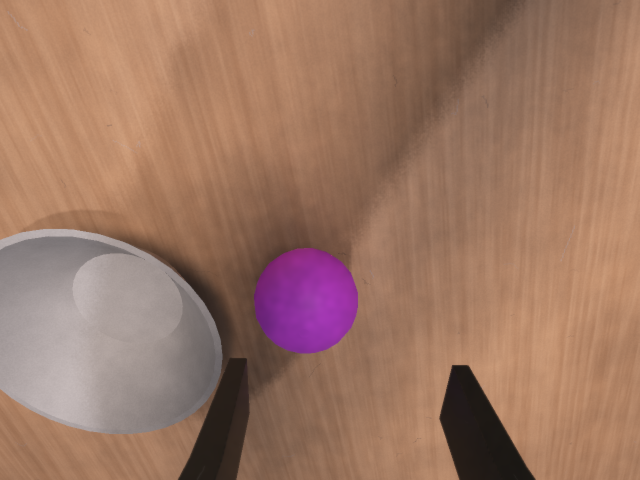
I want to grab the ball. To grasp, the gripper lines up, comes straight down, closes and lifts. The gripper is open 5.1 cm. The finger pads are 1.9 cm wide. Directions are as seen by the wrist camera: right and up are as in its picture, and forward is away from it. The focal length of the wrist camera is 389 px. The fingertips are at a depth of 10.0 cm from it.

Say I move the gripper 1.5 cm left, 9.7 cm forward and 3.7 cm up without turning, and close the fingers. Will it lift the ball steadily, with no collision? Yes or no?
No
